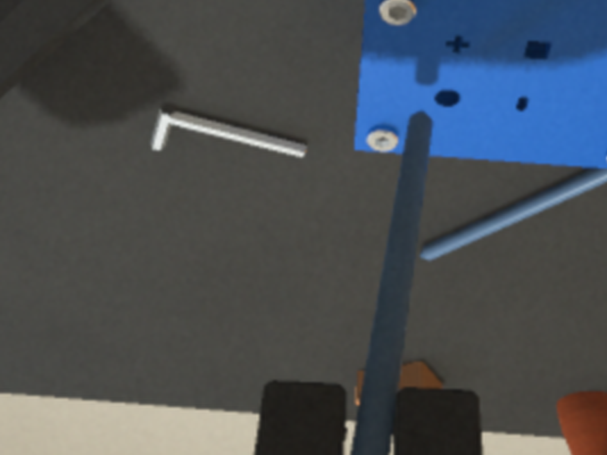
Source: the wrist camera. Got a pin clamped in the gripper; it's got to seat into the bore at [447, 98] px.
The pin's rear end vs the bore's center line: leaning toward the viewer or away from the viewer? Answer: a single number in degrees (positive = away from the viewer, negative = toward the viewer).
-9
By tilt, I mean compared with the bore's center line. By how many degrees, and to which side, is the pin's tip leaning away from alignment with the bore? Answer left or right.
6 degrees, right
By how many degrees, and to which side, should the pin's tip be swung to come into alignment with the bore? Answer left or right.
6 degrees, left
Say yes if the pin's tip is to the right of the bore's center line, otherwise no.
no
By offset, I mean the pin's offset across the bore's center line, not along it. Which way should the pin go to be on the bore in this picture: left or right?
right
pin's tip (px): (422, 112)
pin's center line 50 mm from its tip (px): (380, 384)
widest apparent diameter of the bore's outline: 26 px
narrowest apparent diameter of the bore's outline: 18 px
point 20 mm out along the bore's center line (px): (452, 189)
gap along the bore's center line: 6.0 mm
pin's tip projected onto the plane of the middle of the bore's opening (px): (421, 87)
